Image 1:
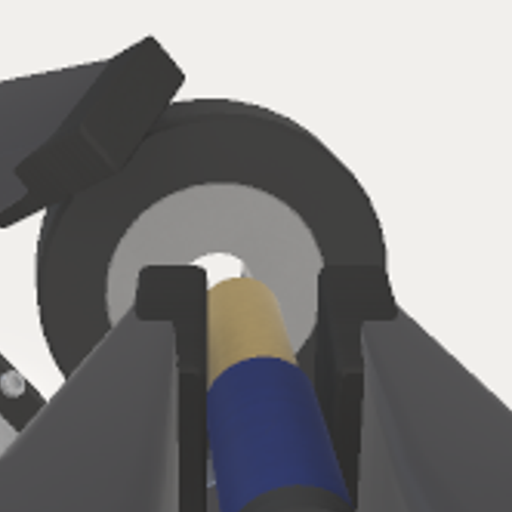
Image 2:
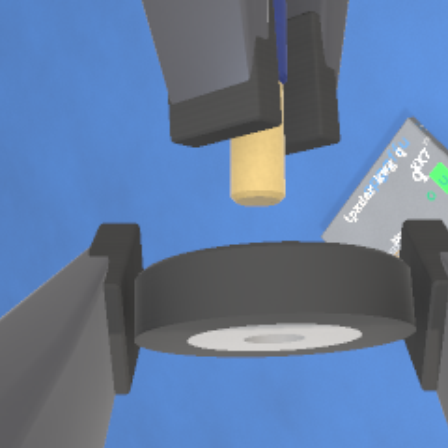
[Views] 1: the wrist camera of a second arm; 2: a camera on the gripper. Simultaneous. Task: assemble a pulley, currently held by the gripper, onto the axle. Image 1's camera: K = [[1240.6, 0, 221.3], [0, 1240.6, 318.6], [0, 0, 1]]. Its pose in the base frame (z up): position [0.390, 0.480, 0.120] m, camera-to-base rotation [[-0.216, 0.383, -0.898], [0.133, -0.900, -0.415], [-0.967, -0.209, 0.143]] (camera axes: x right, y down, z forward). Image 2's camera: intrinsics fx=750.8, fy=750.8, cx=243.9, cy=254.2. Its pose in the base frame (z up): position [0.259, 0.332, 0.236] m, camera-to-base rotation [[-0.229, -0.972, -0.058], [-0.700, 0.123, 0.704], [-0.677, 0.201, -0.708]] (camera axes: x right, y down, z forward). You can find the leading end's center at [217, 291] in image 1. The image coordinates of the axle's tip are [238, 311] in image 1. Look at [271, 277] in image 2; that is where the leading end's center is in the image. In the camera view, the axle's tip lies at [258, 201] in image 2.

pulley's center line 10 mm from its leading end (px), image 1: [205, 266]
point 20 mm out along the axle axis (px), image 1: [222, 247]
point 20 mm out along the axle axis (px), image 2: [259, 316]
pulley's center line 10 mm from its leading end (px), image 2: [274, 337]
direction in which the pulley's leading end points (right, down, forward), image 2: [-0.03, -0.97, 0.26]
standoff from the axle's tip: 14 mm
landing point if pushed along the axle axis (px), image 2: [270, 197]
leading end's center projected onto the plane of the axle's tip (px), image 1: [227, 339]

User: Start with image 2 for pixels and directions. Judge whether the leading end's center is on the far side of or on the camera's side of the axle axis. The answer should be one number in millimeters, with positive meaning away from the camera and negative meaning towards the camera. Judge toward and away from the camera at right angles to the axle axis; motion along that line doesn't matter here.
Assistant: -3

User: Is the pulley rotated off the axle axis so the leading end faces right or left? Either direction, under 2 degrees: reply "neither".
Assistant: neither

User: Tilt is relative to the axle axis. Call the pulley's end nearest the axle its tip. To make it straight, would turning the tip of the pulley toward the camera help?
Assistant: Yes

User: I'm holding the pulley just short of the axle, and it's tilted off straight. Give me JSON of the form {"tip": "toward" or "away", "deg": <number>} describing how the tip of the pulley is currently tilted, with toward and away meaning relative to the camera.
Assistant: {"tip": "away", "deg": 6}

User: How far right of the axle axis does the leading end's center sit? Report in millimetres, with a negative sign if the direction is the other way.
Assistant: 2

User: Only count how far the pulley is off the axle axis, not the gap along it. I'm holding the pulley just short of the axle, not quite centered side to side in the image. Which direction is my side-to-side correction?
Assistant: Leftward.
